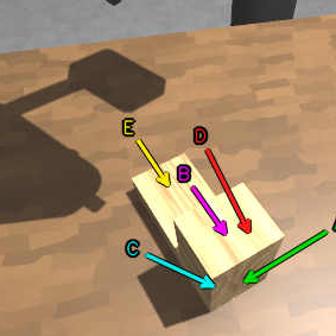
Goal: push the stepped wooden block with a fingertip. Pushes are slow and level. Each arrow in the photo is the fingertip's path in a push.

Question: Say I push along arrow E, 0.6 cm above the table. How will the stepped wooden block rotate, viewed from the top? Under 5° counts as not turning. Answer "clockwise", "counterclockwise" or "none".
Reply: none
